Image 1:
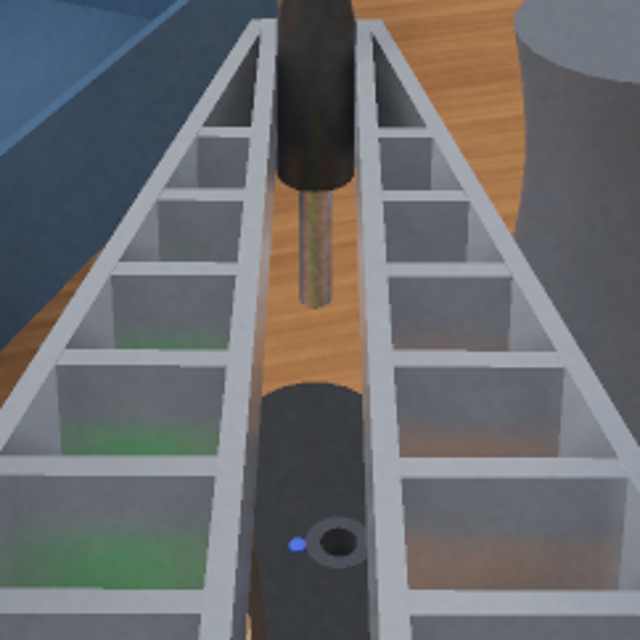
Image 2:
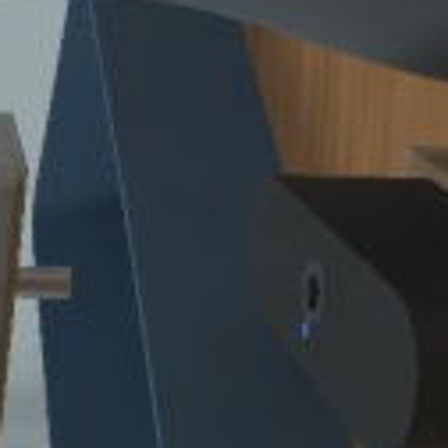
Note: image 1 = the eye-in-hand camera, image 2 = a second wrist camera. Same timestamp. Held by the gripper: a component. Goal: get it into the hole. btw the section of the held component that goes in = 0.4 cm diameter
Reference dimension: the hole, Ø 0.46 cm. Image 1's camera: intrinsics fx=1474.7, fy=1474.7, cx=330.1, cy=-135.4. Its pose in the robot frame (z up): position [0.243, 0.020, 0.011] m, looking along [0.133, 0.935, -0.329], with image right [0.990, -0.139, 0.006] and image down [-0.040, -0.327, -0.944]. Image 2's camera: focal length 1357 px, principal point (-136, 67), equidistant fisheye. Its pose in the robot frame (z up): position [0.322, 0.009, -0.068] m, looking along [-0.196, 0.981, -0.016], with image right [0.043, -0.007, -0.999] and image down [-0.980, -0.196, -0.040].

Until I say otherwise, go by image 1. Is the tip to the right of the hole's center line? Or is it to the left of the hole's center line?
Left
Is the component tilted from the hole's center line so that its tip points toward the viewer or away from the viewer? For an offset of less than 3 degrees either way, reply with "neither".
neither
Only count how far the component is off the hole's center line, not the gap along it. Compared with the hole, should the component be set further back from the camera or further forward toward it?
Further forward
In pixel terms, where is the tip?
(315, 301)
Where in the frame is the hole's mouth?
(338, 542)
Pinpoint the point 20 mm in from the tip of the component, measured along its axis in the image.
(315, 156)
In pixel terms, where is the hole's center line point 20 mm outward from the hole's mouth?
(340, 408)
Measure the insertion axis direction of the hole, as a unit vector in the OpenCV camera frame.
[-0.01, 0.94, 0.33]
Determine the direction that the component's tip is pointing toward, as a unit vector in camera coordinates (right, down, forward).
[-0.01, 0.94, 0.33]
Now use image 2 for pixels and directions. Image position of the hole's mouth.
(313, 292)
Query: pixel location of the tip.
(72, 283)
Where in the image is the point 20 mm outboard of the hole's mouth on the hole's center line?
(160, 291)
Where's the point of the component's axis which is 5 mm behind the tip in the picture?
(34, 282)
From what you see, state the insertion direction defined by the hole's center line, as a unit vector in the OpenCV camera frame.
[1.00, 0.04, 0.02]
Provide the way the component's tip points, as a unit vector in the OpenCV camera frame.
[1.00, 0.04, 0.02]
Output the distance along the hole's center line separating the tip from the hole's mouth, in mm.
29.6
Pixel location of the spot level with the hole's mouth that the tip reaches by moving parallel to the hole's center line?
(292, 286)
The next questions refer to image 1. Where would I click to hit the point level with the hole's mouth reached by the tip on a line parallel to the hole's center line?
(314, 498)
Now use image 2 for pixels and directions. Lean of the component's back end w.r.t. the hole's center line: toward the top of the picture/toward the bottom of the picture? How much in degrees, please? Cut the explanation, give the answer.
0 degrees
